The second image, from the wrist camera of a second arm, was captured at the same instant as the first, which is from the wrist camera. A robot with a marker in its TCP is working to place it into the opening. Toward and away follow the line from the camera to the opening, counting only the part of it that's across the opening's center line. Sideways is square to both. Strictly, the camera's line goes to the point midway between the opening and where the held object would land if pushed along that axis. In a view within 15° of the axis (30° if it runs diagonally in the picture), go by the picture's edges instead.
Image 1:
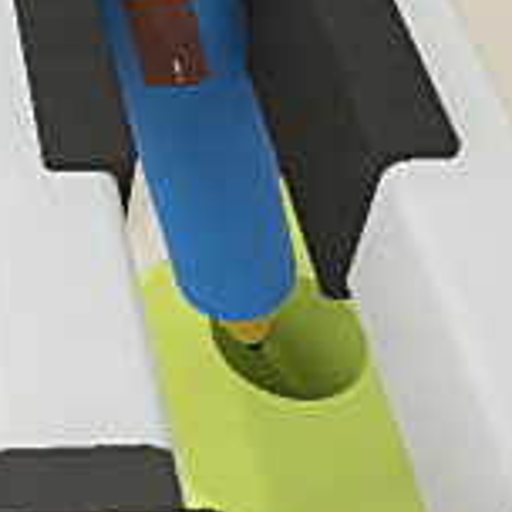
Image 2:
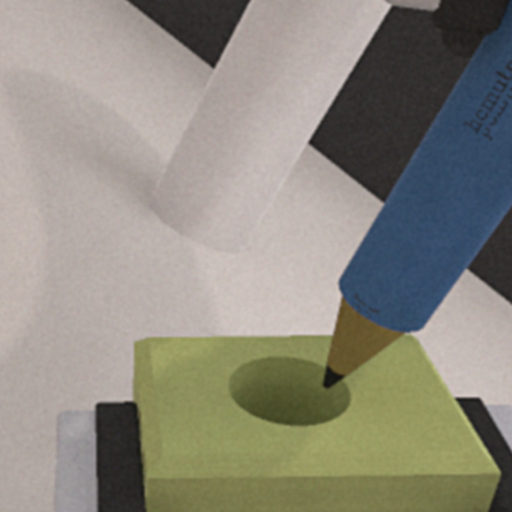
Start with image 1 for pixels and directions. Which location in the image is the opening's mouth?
[287, 332]
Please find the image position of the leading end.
[255, 347]
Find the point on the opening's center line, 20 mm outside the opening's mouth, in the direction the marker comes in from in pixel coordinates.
[326, 203]
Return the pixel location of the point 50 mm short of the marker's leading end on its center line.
[173, 27]
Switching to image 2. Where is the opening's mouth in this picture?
[288, 389]
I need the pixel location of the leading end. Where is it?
[326, 385]
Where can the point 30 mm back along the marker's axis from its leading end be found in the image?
[453, 192]
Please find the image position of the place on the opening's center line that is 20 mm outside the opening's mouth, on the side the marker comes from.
[309, 252]
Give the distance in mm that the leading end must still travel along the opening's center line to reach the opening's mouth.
0.9 mm
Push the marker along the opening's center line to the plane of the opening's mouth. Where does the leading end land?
[325, 391]
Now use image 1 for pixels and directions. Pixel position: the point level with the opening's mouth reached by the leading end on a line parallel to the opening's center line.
[253, 352]
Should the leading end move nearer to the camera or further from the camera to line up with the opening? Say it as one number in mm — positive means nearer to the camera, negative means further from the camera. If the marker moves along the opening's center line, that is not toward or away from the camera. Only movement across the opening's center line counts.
-4.0
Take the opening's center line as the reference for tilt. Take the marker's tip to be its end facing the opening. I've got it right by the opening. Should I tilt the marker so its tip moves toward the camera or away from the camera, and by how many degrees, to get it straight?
Tip toward the camera, 12°
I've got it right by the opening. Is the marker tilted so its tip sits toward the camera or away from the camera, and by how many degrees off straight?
Tip away from the camera, 12°
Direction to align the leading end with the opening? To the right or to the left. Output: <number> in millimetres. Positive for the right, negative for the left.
2.6
